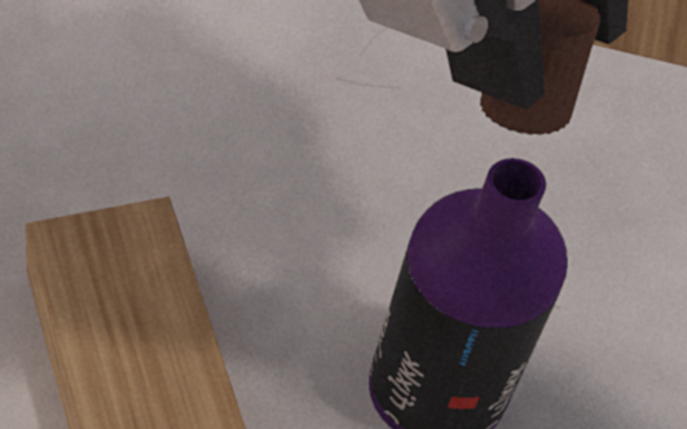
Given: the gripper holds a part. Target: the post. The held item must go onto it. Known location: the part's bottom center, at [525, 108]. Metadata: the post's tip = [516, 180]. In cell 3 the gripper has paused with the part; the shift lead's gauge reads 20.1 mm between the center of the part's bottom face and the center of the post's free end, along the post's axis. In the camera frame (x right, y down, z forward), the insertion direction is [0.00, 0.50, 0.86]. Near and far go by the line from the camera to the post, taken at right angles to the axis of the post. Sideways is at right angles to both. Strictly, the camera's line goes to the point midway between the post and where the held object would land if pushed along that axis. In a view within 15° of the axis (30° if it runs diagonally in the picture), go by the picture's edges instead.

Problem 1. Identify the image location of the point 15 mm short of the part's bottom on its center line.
[543, 43]

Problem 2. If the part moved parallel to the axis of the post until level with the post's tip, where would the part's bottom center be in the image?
[502, 171]

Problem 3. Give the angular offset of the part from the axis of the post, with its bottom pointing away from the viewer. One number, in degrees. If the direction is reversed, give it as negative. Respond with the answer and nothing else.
-15

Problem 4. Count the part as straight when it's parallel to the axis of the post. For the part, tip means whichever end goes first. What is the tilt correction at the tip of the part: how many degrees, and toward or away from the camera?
15° away from the camera

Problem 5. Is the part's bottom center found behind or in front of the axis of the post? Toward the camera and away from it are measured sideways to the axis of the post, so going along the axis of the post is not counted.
Behind

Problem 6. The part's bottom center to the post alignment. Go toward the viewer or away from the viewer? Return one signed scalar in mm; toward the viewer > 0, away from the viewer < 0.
1.3

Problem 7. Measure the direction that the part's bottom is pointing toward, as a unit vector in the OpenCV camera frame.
[-0.04, 0.72, 0.70]

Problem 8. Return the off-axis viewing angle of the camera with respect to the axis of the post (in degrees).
40

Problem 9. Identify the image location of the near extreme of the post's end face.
[508, 202]
